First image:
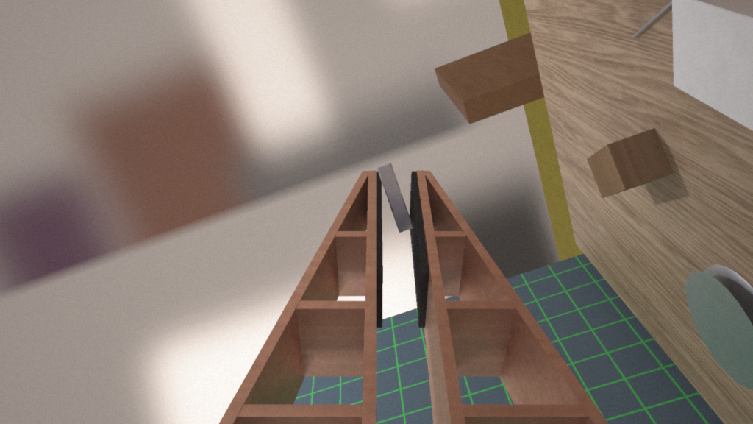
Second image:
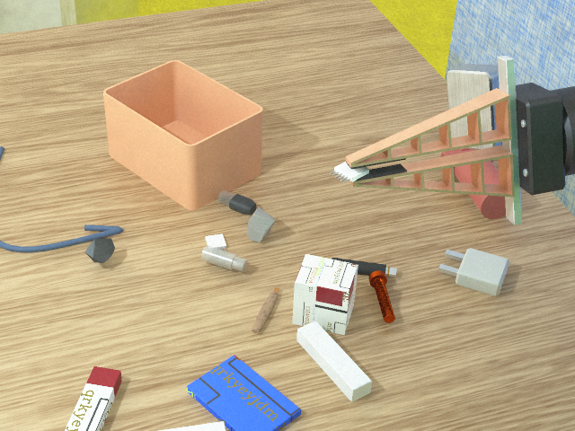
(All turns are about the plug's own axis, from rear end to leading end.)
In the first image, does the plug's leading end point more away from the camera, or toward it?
Away

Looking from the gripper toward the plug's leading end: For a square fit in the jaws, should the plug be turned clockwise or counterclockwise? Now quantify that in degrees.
19.2° clockwise
